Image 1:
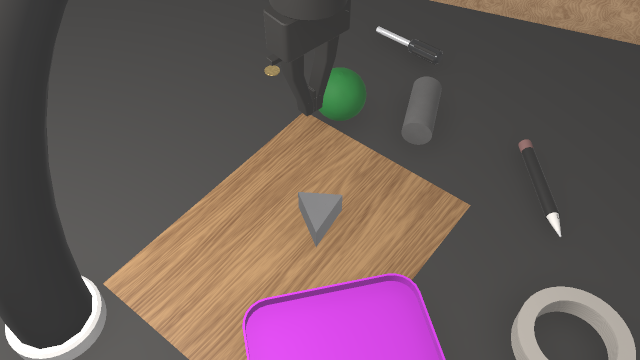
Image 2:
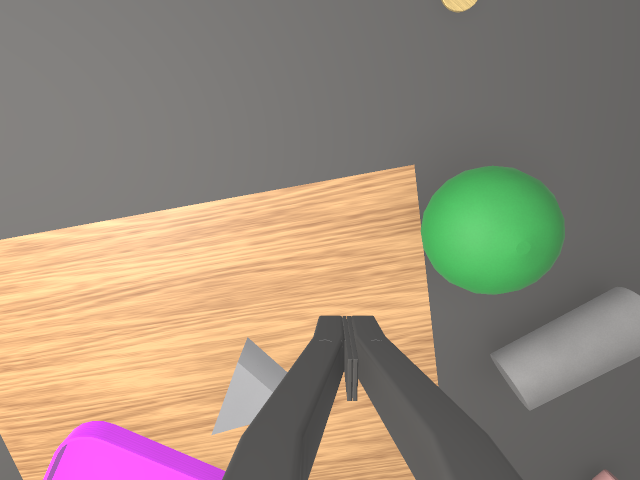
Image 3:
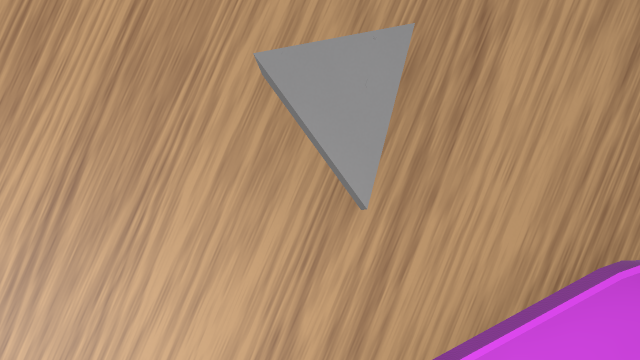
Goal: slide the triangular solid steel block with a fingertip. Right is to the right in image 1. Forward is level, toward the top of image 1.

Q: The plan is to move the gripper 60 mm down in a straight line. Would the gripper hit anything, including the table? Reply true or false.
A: false
